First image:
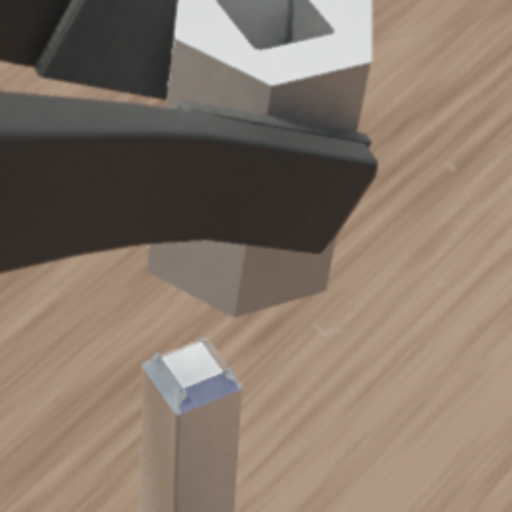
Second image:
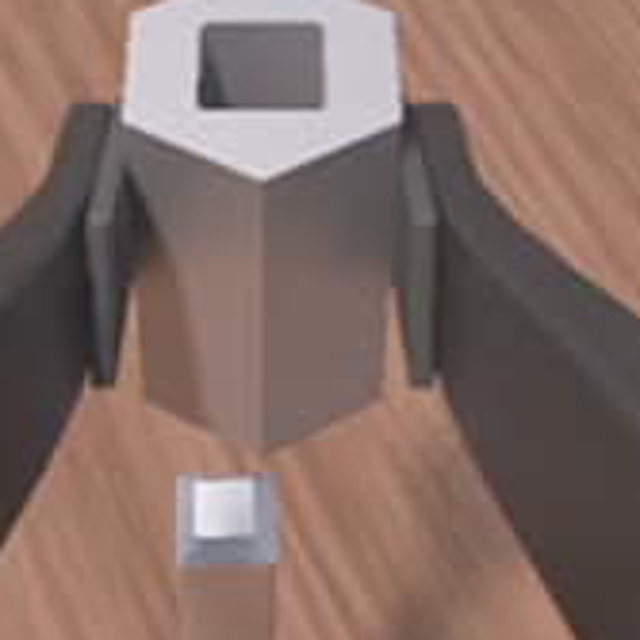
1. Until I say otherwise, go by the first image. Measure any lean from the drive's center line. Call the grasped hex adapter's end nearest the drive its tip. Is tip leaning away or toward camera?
toward
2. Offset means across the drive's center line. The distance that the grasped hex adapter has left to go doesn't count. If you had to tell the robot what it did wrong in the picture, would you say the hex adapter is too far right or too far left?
I'd say it's too far right.
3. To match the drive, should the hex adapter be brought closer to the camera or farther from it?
Farther
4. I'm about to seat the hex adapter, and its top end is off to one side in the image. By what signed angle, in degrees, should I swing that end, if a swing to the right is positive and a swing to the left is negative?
-4°
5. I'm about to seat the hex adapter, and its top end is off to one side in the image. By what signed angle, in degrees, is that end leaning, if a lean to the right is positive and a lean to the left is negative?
4°
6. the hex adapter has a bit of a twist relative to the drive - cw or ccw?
cw
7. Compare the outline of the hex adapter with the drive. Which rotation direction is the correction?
Counterclockwise
